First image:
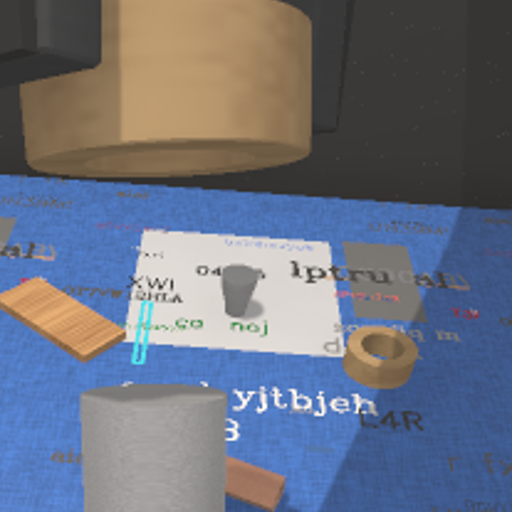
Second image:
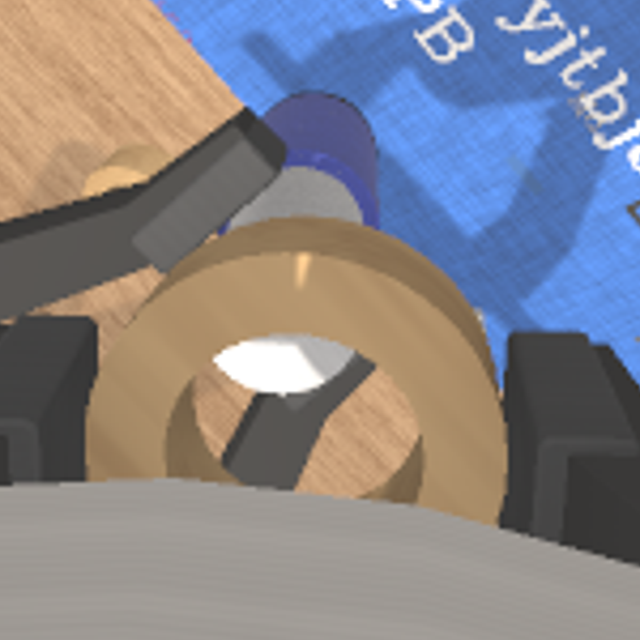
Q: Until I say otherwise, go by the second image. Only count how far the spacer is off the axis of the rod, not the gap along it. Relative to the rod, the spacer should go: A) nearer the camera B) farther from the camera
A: B

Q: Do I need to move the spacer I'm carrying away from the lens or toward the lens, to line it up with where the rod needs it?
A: I need to move it away from the lens.

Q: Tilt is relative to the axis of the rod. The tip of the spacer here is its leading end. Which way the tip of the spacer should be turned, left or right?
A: It should be turned to the left.

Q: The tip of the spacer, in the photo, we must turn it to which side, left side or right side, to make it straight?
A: left

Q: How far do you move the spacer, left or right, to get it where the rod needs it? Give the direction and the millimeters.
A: 5.2 mm left
